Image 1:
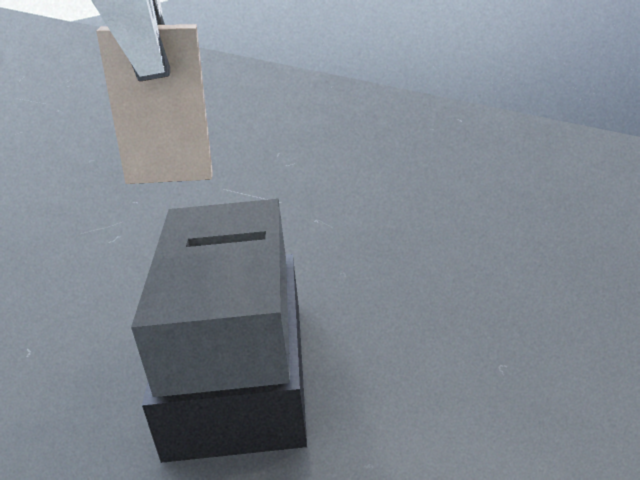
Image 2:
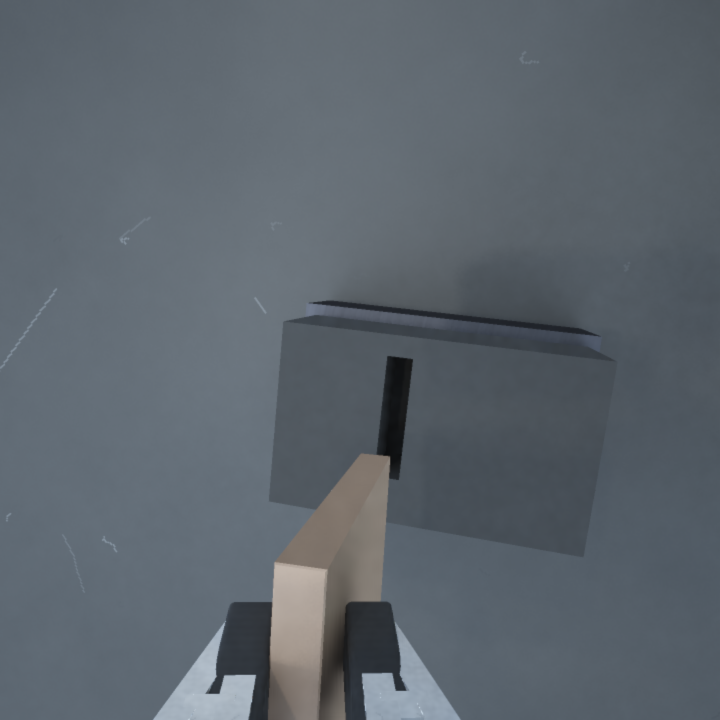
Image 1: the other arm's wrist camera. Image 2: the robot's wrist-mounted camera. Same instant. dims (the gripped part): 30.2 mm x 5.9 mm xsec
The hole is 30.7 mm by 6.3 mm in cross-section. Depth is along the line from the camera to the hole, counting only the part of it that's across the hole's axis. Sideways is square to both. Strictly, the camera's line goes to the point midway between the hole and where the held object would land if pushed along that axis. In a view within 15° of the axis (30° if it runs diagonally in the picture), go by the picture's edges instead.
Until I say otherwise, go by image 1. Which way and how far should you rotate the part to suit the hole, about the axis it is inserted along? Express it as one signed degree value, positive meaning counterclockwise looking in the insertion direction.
-3.1°
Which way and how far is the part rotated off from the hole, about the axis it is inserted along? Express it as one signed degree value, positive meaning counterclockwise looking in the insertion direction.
+3.1°
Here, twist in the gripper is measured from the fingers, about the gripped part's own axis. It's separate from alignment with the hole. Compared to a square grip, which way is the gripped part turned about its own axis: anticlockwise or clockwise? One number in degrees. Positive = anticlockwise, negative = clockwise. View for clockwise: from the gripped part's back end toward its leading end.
-1.6
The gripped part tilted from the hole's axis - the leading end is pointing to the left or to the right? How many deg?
4.0° left
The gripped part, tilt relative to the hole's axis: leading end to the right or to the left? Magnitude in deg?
4.0° left
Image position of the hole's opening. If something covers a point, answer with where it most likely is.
(226, 239)
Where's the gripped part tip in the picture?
(169, 178)
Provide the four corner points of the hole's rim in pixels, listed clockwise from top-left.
(187, 238), (265, 231), (265, 239), (185, 247)
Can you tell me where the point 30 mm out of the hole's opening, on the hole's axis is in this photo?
(213, 168)
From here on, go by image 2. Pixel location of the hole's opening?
(393, 418)
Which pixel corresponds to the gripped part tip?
(370, 528)
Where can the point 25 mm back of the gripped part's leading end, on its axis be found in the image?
(345, 585)
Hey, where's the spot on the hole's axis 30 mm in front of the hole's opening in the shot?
(373, 455)
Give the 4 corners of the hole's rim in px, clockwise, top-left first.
(387, 355), (413, 359), (398, 480), (374, 476)
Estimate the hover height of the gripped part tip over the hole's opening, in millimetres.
28.0
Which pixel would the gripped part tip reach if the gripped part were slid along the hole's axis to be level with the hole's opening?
(389, 480)
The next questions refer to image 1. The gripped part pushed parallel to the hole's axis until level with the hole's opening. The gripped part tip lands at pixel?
(184, 244)
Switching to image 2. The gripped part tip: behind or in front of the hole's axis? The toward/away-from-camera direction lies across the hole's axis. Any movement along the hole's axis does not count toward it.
Behind
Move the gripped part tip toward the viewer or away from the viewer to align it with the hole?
Toward
